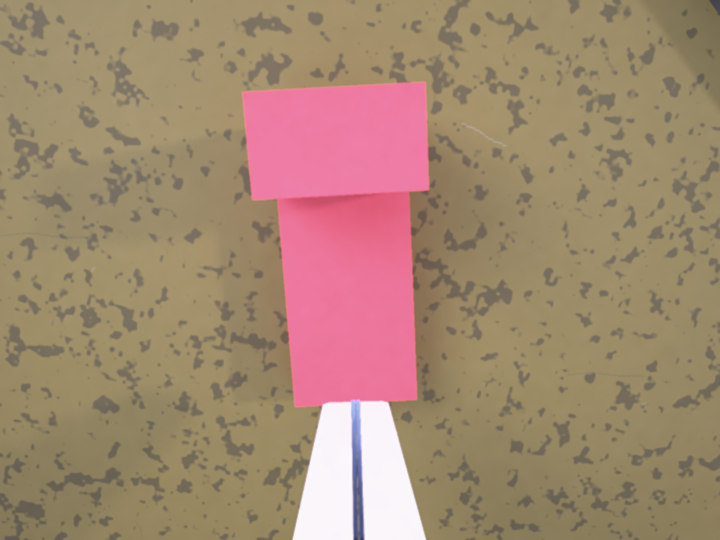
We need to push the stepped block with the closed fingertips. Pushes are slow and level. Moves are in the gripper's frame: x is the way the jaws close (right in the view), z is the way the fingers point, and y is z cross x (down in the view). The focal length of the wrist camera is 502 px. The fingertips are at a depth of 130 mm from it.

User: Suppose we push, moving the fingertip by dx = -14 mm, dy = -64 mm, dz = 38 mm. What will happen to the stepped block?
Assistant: It slides, and turns clockwise by about 5° (seen from above).
